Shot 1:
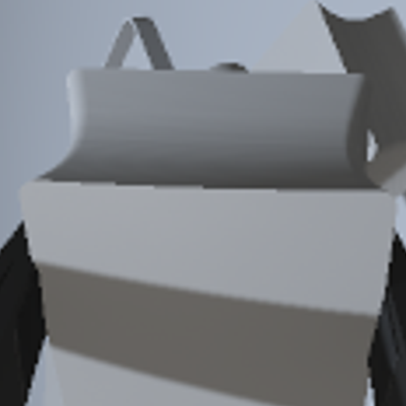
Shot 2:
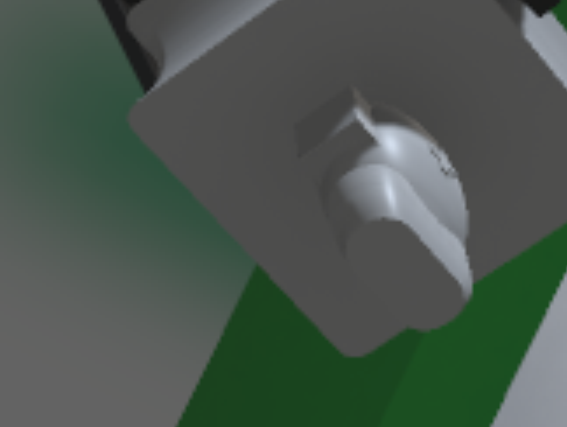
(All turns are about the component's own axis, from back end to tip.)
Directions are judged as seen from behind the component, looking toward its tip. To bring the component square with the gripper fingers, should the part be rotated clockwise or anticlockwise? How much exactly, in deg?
clockwise, 4°
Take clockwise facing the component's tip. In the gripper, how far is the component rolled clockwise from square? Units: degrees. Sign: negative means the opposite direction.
4
